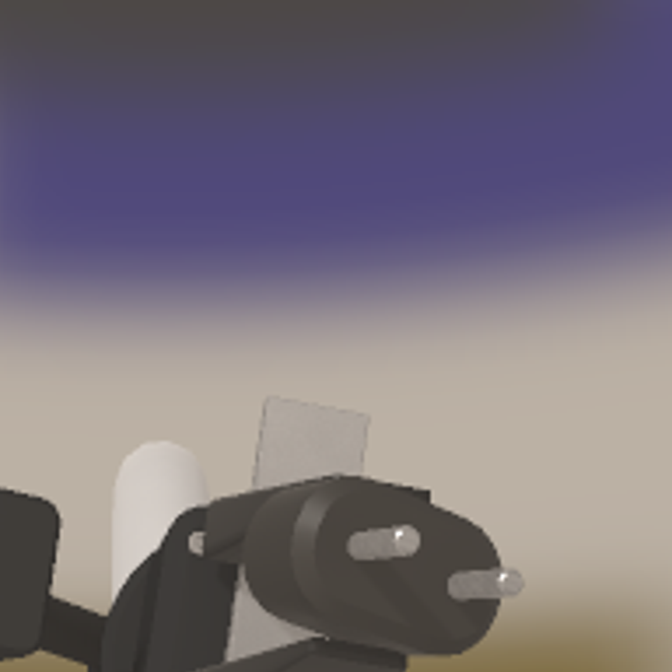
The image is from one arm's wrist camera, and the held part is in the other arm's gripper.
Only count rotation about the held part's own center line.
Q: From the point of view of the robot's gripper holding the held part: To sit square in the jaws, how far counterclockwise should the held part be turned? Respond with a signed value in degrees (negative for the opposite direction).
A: -7.0

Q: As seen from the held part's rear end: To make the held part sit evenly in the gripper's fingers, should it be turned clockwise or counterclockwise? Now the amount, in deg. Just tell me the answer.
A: 7.0 degrees clockwise

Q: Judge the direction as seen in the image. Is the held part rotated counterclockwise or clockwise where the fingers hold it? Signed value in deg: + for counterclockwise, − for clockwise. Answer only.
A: -7.0
